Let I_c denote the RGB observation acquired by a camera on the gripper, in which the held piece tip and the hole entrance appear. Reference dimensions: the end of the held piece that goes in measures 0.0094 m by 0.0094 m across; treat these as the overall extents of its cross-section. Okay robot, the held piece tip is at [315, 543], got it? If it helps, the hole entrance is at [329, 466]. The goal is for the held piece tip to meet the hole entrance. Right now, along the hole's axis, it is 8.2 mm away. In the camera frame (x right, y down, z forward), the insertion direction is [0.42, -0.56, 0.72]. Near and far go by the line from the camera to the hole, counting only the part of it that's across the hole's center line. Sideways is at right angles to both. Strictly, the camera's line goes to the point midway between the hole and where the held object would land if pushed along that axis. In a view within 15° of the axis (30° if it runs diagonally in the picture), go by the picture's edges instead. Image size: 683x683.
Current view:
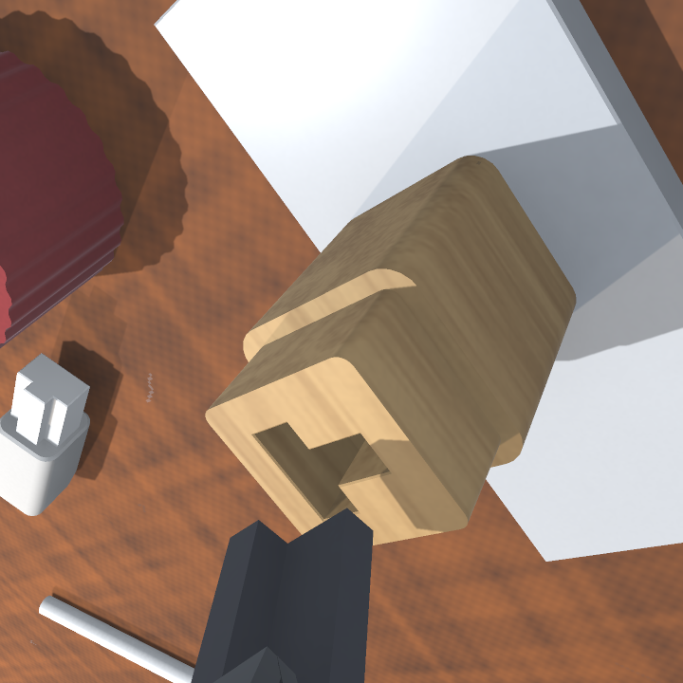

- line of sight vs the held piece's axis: 47°
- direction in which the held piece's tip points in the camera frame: [0.08, -0.53, 0.84]
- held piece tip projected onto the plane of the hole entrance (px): [357, 472]
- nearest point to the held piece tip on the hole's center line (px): [286, 536]

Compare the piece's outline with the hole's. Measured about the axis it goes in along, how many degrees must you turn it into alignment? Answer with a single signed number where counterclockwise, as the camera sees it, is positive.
-4 degrees

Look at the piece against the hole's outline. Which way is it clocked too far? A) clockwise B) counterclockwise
B

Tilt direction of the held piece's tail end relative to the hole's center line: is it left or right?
right

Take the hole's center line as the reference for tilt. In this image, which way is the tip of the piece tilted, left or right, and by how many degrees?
Left, 16 degrees

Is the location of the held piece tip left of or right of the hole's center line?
right

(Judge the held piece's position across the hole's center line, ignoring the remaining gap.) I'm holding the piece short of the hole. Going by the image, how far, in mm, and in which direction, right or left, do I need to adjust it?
2.2 mm, left

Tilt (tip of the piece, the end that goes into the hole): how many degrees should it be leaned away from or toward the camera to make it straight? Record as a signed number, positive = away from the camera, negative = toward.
-13°

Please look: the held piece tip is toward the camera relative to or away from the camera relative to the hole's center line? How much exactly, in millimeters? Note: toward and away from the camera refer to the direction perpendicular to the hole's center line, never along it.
toward, 1.4 mm

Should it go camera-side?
No.
